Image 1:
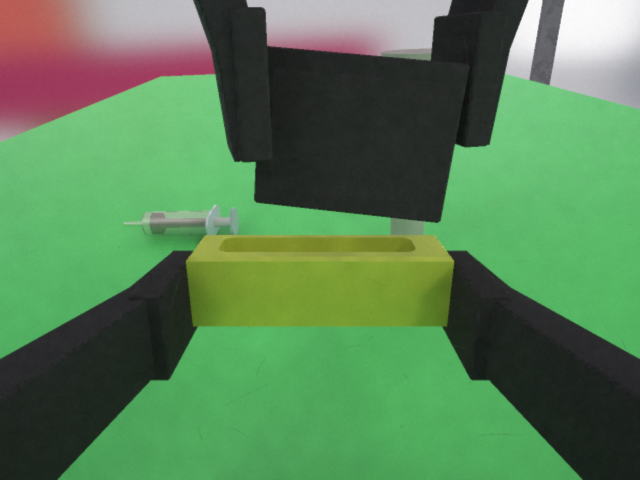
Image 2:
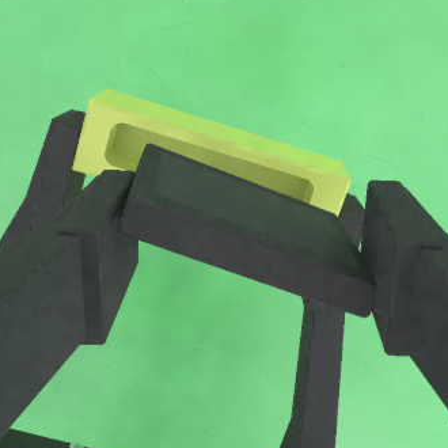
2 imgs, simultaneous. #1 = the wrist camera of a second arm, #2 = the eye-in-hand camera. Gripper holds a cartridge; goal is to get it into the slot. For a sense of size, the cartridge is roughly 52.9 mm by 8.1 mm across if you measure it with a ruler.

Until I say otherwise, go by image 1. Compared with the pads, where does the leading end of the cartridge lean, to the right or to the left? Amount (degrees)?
Left, 6.2°

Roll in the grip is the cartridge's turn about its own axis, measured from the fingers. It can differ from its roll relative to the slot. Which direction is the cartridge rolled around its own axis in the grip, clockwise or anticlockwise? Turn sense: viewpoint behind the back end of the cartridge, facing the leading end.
Clockwise

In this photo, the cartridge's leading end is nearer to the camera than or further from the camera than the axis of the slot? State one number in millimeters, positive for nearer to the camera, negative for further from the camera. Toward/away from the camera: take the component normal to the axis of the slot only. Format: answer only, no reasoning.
0

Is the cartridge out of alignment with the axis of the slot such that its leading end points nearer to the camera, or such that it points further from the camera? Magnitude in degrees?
Nearer, 0.3°

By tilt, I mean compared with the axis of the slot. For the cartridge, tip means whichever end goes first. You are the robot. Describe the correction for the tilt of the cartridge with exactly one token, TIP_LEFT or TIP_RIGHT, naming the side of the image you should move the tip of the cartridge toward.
TIP_RIGHT

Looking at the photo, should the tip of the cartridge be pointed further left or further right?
It should be pointed further right.

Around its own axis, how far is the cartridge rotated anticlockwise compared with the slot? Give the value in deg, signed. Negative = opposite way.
-5.5

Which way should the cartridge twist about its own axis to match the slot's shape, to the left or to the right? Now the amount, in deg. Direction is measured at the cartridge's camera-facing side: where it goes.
Right, 5.5°

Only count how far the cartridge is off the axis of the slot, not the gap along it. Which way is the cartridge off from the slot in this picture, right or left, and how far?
Right, 8 mm

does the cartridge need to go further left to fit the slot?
yes
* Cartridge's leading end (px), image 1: (346, 209)
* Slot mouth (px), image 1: (317, 244)
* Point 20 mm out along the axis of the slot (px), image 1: (317, 177)
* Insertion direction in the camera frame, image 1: [0.00, 0.94, 0.34]
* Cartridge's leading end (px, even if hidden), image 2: (239, 193)
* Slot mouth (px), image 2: (210, 172)
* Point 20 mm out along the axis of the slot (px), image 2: (205, 194)
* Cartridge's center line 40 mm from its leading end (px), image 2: (255, 258)
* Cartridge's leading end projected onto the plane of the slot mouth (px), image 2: (240, 181)
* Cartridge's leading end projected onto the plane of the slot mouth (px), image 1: (345, 244)
